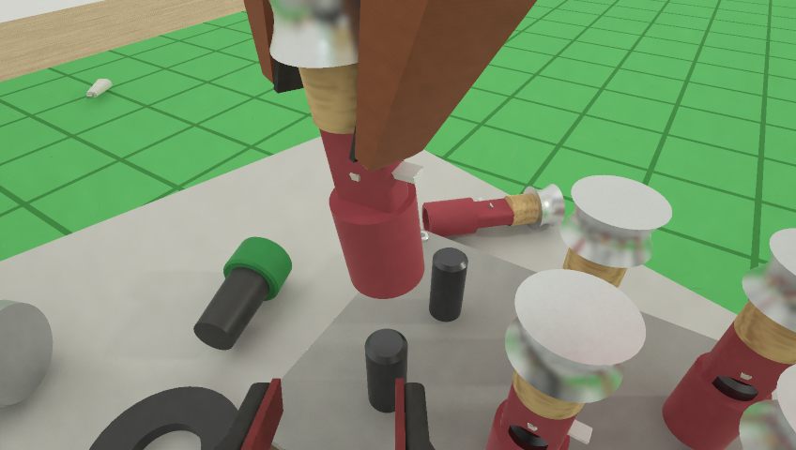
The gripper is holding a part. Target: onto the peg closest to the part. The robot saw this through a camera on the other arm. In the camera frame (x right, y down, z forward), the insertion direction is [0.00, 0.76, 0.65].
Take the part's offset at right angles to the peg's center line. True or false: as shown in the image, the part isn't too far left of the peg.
True

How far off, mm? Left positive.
-0.6 mm

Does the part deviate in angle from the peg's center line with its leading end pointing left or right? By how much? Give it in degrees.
right, 7°

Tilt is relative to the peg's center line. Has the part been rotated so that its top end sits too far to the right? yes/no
no

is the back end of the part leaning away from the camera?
no

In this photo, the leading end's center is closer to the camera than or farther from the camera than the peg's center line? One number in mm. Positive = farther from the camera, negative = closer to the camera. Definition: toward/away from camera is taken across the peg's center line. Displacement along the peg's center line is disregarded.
2.1

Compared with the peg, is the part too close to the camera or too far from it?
Too far
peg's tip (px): (386, 342)
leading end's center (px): (387, 270)
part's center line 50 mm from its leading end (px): (344, 56)
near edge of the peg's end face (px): (386, 357)
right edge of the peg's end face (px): (402, 342)
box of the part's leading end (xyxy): [350, 243, 424, 299]
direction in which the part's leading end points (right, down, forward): [0.12, 0.72, 0.68]
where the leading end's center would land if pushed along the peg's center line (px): (388, 336)
